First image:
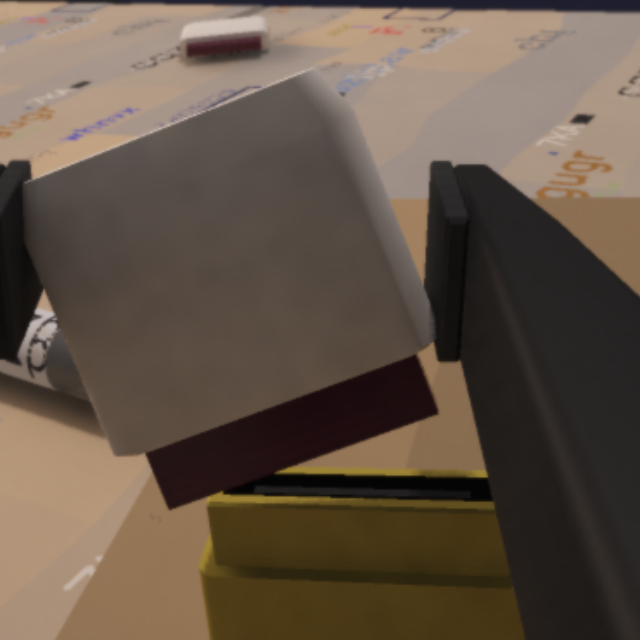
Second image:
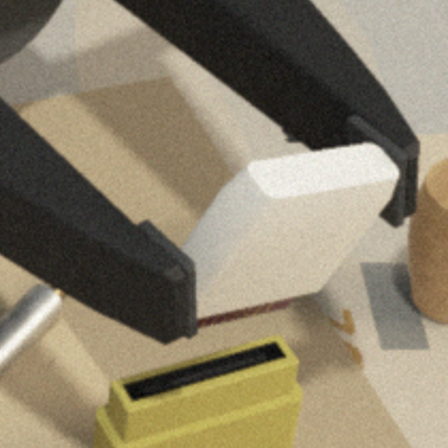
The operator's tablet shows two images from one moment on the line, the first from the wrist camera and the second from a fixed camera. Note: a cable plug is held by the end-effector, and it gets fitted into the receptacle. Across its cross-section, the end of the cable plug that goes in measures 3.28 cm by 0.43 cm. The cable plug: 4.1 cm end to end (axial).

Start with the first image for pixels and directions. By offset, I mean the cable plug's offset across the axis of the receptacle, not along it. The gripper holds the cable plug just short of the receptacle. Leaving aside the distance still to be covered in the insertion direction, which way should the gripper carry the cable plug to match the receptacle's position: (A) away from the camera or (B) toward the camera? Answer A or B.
A

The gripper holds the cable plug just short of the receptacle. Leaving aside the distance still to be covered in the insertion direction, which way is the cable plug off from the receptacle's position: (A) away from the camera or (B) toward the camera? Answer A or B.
B

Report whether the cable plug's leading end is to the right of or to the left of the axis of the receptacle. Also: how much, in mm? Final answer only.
6.2 mm left

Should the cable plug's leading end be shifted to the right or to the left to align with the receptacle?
Right

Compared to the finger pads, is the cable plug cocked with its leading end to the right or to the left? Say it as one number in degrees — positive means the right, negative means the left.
22

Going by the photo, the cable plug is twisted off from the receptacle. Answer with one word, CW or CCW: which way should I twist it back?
CW

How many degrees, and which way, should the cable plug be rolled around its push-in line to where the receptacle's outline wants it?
10° clockwise.

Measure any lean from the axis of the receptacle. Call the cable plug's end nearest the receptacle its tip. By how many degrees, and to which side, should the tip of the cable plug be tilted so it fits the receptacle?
16° to the left

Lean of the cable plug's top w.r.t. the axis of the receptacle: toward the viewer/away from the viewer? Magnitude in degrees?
14° away

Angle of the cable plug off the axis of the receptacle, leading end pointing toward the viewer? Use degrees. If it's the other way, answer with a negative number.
14

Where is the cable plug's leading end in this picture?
(303, 456)

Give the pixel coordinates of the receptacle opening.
(360, 486)

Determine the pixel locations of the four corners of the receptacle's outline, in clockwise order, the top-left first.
(230, 471), (500, 477), (500, 502), (222, 494)

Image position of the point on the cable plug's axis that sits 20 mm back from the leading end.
(238, 296)

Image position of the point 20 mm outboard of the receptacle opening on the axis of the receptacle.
(345, 338)

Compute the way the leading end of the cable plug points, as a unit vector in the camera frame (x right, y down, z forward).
[0.37, 0.93, 0.07]

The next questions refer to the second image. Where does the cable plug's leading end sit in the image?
(220, 314)

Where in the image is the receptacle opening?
(205, 370)

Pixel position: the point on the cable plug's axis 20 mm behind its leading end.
(269, 246)

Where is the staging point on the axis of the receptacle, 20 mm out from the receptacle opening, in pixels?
(217, 295)

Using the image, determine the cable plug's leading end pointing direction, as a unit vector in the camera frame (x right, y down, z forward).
[-0.40, 0.71, 0.58]

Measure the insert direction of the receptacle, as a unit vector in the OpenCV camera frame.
[-0.05, 0.79, 0.61]

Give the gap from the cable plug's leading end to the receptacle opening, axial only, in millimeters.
8.0

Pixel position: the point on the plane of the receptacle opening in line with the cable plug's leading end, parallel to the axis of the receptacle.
(215, 343)

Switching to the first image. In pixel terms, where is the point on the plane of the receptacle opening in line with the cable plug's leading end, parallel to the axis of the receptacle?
(310, 515)

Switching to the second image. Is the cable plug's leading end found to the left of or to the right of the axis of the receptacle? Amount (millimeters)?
1.1 mm right

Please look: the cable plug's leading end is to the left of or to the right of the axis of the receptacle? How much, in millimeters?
1.1 mm right
